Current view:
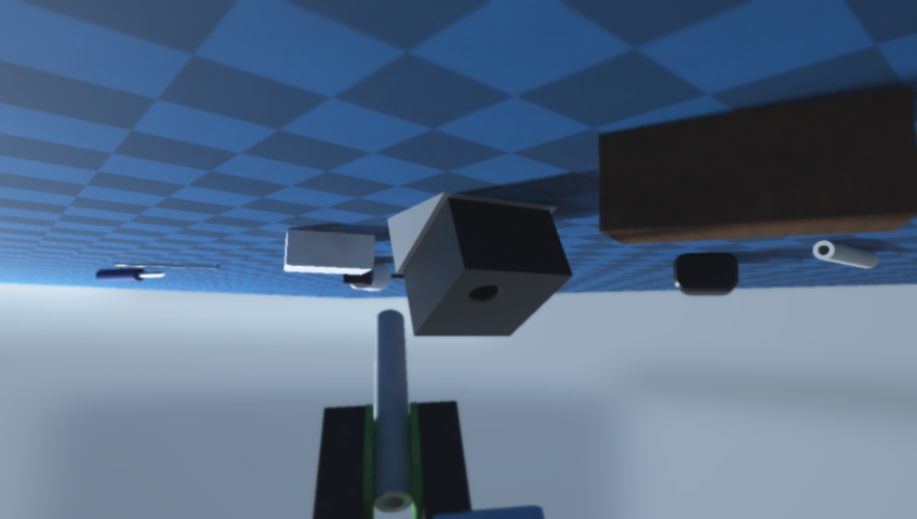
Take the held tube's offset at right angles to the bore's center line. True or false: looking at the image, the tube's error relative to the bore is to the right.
False
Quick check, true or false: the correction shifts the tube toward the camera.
False
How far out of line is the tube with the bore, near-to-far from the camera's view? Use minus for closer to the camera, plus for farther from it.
-3.4 mm
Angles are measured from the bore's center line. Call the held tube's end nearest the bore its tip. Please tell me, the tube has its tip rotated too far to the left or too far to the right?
Too far to the right.
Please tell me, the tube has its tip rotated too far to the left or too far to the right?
Too far to the right.
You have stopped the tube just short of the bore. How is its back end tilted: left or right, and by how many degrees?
Left, 3°
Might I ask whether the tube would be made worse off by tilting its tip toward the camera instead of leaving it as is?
No
